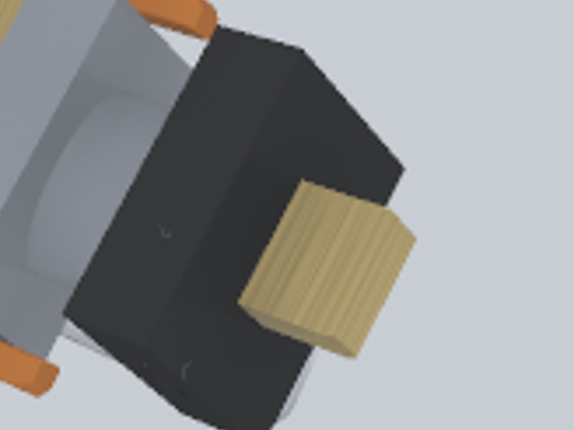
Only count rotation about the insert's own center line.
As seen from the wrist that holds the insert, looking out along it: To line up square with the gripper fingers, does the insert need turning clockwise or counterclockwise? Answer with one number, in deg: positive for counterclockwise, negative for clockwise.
-7

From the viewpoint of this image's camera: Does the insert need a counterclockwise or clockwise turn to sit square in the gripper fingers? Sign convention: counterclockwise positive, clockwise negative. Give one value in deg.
7
